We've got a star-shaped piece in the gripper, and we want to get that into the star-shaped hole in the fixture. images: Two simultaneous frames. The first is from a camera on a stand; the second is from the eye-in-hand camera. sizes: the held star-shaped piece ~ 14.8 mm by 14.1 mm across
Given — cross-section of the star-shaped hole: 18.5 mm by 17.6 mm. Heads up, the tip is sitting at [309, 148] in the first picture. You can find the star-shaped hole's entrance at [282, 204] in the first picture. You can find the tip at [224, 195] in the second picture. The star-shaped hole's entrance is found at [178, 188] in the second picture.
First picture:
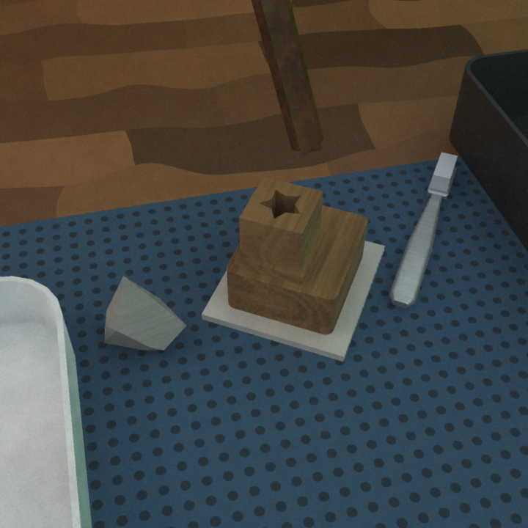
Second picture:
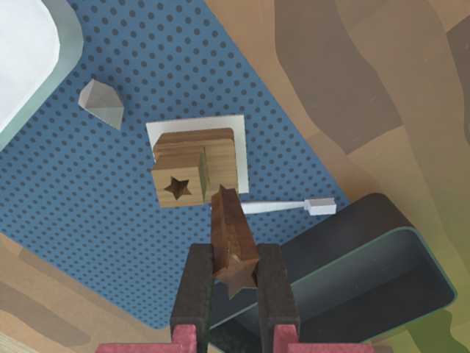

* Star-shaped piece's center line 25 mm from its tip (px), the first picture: [295, 95]
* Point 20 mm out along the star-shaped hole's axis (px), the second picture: [172, 206]
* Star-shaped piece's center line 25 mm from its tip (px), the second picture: [226, 207]
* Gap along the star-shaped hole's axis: 9.3 mm
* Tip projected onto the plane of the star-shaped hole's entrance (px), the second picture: [224, 187]
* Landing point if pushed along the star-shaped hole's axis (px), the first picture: [308, 165]
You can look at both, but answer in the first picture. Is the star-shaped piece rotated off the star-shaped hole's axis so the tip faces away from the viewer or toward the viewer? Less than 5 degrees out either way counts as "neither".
Toward
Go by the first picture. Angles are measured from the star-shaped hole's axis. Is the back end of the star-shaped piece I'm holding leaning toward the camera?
No.
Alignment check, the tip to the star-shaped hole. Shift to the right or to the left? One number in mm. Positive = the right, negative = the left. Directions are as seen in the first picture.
-10.4
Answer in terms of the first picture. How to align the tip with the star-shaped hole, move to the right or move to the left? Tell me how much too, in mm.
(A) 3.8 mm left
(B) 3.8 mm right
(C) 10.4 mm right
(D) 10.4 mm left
D
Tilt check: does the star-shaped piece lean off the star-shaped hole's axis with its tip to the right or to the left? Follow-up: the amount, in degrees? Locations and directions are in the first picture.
16 degrees right
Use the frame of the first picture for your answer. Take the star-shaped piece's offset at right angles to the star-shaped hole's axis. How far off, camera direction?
27.0 mm too far from the camera.
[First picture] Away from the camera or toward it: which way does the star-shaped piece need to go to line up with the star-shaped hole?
toward
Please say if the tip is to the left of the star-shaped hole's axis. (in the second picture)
No
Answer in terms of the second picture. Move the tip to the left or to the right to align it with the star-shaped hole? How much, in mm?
28.3 mm left
